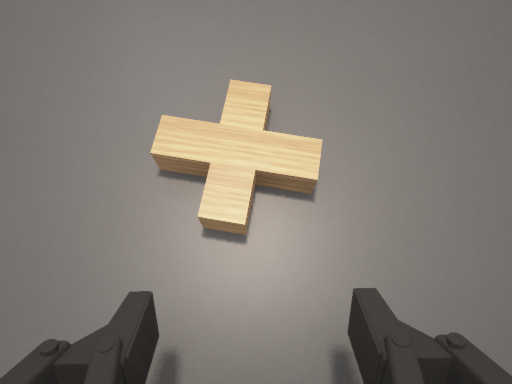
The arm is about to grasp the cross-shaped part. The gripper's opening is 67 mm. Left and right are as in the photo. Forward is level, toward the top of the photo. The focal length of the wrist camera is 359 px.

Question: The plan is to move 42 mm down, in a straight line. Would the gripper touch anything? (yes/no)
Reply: no
